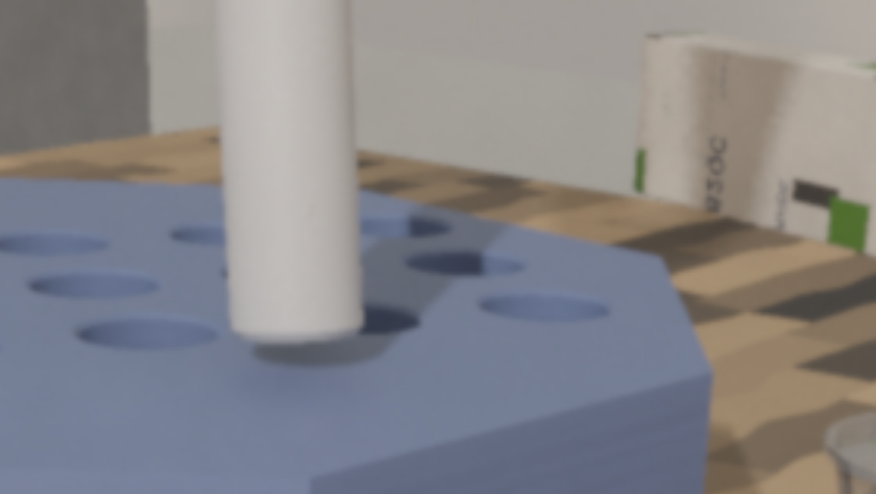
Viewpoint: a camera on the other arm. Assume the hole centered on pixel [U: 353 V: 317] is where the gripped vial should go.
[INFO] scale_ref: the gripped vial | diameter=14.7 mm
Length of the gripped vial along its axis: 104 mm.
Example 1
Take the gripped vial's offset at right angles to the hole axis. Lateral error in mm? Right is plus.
-6.6 mm
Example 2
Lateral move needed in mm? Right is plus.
6.6 mm
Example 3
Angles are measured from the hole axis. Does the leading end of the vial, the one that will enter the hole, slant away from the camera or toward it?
toward
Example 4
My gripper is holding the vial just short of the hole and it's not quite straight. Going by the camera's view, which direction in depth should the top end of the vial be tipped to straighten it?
Toward the camera
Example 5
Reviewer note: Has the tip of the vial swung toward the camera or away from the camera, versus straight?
The tip has swung 8° toward the camera.
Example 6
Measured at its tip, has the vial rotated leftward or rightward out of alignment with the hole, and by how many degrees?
Rightward, 3°
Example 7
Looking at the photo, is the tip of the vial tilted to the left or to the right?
To the right.
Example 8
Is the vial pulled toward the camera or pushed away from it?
pulled
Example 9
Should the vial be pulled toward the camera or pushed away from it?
pushed
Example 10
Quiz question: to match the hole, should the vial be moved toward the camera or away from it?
Away from it
